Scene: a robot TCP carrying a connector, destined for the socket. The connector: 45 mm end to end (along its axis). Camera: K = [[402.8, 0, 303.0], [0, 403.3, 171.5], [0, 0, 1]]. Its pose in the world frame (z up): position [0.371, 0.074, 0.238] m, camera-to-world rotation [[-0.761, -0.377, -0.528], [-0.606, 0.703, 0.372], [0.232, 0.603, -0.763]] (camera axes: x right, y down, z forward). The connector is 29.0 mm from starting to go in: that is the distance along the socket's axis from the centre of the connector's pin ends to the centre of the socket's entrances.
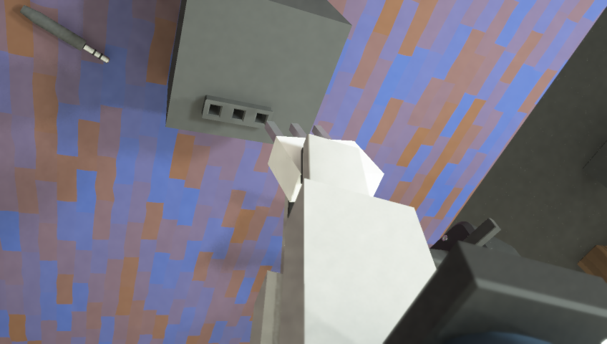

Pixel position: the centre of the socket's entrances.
x=238, y=115
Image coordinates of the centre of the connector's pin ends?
x=293, y=126
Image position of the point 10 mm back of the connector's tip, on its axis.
x=302, y=138
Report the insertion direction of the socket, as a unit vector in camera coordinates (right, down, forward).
[-0.23, -0.60, 0.76]
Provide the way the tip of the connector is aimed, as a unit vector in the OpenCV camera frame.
[-0.39, -0.58, 0.71]
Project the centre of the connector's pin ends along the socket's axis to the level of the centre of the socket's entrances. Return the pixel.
x=281, y=97
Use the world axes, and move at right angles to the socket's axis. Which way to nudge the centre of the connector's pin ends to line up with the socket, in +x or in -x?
+x
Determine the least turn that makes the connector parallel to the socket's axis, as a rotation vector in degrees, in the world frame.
[-5, 8, 0]
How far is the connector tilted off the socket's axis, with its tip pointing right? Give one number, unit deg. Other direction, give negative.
-9.3
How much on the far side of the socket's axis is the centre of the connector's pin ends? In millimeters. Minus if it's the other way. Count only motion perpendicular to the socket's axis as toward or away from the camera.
-2.7
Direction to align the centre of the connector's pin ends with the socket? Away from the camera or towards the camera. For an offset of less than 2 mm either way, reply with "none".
away
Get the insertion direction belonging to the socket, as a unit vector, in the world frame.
[0.00, 0.00, -1.00]
